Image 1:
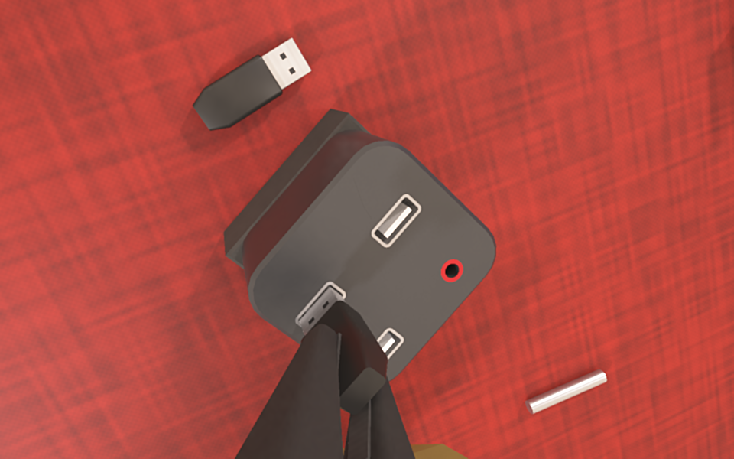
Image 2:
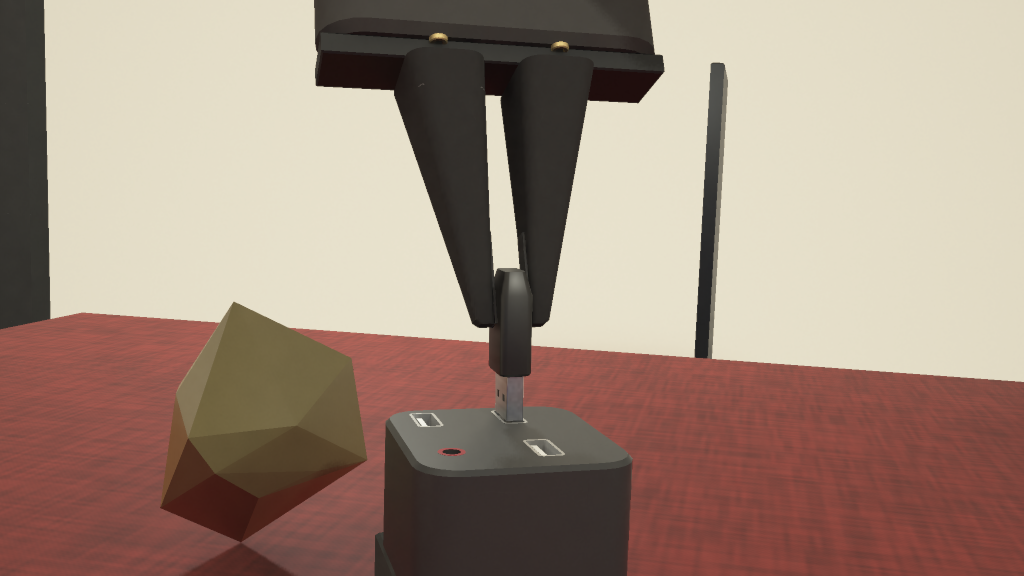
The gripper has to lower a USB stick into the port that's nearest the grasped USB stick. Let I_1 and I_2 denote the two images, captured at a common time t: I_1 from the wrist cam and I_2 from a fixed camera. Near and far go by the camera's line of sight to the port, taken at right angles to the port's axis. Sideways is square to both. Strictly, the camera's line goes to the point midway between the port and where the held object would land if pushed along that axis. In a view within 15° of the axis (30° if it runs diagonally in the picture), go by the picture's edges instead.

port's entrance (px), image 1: [320, 307]
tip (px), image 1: [320, 308]
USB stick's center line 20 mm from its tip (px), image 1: [338, 344]
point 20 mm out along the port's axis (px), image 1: [337, 343]
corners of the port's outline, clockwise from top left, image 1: [329, 283], [344, 294], [312, 331], [297, 320]
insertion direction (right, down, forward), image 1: [-0.27, -0.26, 0.93]
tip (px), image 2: [508, 415]
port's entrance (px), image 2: [508, 416]
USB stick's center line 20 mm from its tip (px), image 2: [509, 341]
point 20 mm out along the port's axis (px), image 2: [511, 342]
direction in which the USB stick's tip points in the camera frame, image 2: [-0.02, 0.99, 0.12]
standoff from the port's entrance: 0.2 mm
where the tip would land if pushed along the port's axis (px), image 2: [508, 416]
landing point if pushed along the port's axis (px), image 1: [320, 308]
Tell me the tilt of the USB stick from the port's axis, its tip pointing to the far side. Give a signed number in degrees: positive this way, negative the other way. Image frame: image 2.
0
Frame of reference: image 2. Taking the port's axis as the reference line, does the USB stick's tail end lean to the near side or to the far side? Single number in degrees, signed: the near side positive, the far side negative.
0
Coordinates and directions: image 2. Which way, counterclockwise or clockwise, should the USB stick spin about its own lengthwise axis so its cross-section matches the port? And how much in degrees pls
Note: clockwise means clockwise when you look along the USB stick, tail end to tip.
1° counterclockwise
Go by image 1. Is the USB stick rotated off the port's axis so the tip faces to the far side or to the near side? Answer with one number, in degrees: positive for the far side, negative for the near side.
-1
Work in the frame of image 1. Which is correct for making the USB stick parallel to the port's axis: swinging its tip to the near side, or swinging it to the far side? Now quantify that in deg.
1° to the far side
